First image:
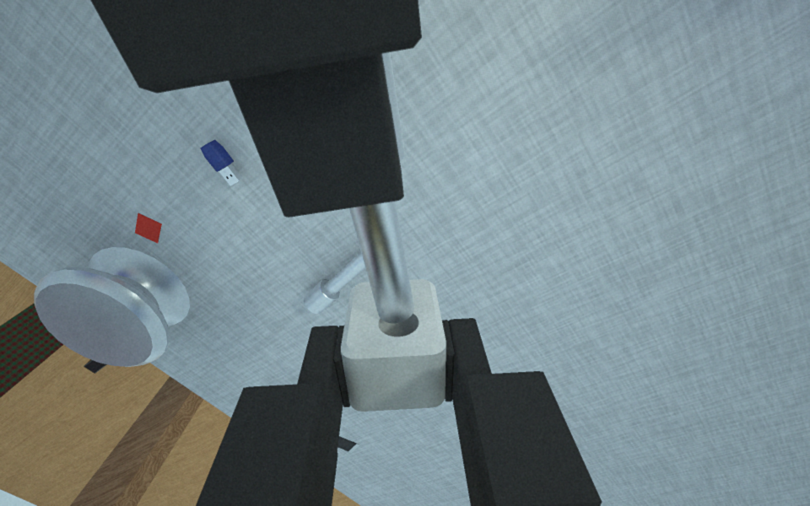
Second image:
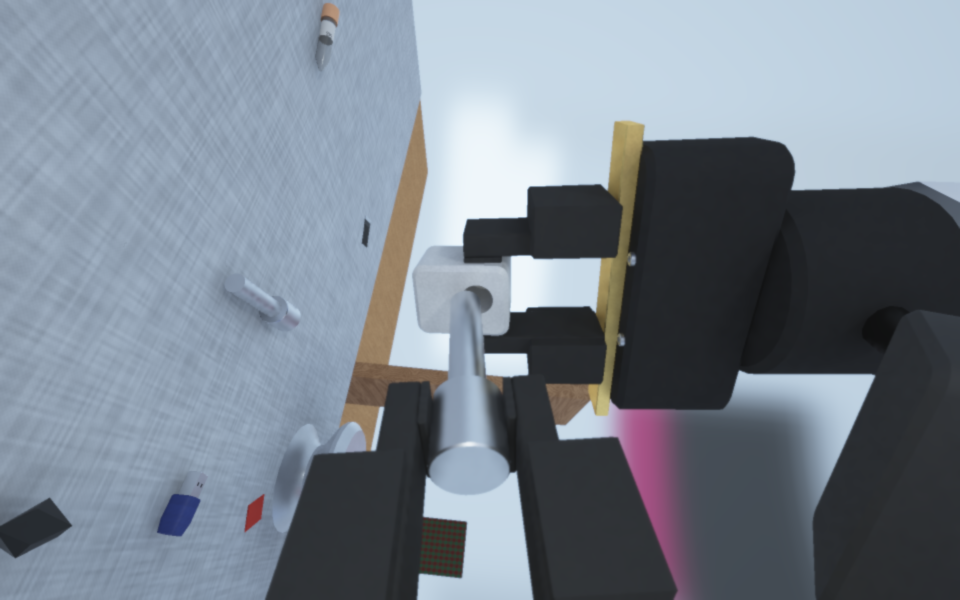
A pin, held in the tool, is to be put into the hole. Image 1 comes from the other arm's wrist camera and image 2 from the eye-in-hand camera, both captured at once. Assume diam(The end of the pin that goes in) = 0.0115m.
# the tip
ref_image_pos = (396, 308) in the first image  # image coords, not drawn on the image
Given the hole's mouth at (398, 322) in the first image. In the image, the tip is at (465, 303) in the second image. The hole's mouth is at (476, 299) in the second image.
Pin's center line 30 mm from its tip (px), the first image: (377, 229)
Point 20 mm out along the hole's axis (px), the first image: (394, 265)
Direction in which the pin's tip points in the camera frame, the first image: [0.15, 0.79, 0.59]
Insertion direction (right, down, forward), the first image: [0.05, 0.88, 0.47]
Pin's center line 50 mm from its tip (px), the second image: (467, 403)
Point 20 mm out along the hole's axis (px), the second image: (469, 326)
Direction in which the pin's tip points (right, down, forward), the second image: [-0.03, -0.53, 0.85]
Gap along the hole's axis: 2 mm
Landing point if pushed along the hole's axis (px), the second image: (466, 301)
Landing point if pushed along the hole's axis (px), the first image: (396, 314)

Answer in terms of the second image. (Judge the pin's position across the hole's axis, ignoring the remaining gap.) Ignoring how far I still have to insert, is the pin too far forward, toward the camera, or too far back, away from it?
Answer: It's too far back.

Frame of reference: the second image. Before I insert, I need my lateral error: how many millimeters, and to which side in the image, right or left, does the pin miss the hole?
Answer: 4 mm, left

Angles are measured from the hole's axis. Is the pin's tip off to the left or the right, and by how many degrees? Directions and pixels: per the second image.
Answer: The left, 10.2°

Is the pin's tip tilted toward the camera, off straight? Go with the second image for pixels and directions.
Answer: Yes.

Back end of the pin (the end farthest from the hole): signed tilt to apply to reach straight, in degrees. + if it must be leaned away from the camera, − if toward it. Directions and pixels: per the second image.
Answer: -3.3°
